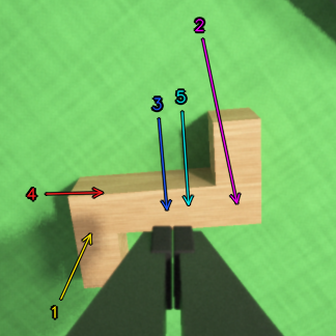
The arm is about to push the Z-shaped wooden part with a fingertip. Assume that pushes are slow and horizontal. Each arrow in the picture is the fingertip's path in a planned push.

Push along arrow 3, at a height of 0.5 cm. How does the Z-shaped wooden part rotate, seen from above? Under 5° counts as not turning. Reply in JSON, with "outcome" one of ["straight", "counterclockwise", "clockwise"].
{"outcome": "straight"}
